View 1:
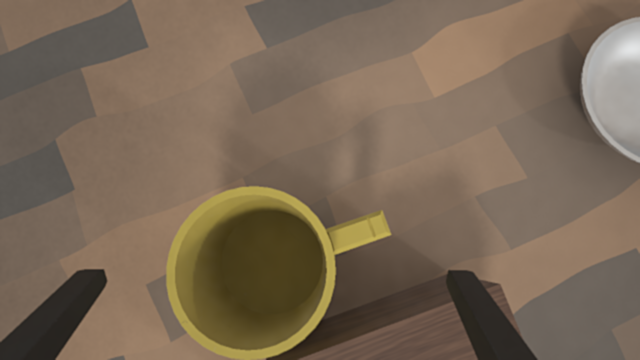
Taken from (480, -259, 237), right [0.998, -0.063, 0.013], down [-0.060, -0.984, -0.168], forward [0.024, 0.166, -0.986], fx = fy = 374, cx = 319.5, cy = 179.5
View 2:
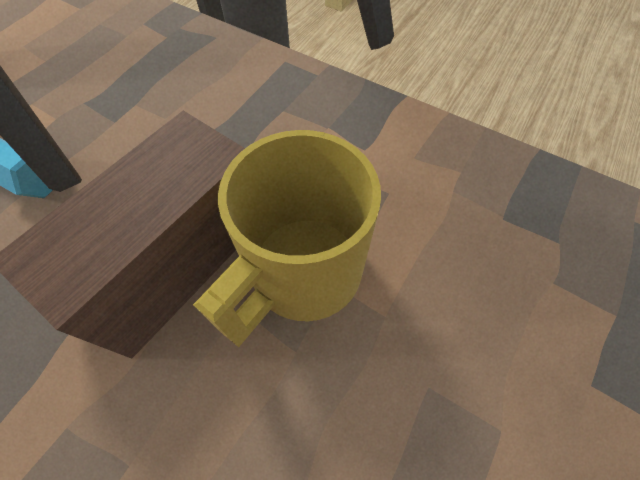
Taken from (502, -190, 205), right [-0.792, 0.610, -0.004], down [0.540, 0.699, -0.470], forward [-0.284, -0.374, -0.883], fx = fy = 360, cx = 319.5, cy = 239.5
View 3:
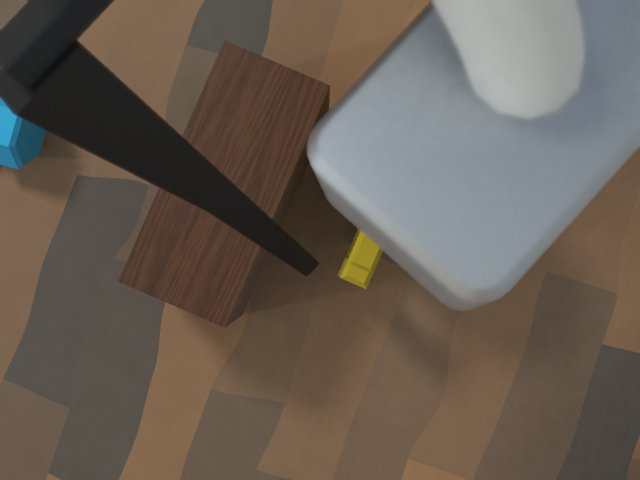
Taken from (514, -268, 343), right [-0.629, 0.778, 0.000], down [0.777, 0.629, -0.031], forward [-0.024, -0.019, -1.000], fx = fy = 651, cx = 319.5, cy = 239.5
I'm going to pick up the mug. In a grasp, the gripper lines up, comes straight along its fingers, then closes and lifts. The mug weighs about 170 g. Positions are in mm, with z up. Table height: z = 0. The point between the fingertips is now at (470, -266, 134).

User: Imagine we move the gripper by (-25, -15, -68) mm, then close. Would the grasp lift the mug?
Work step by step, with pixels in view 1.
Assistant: Open fingertips: (132, 300) and (340, 300)
Their height above the table: 65 mm
Way in: clear.
The fingers overlap it by 20 mm from their tips.
Width at the pads: 59 mm
Once gripped, the pads press on it about 30° from head-on.
Weight: about 170 g
Center of mass: (277, 259)
The pads can hold that.
Answer: Yes

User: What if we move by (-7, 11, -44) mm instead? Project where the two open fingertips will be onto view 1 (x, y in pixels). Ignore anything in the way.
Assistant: (150, 238) and (385, 238)

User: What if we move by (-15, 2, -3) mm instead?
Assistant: (56, 270) and (388, 271)
